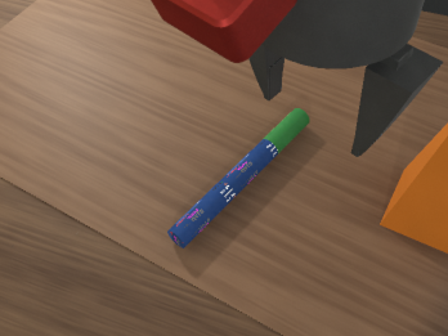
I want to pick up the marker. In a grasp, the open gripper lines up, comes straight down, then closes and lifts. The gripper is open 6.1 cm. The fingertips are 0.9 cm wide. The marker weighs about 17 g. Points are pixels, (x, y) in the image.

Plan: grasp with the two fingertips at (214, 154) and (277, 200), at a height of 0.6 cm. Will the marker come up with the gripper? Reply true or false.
true
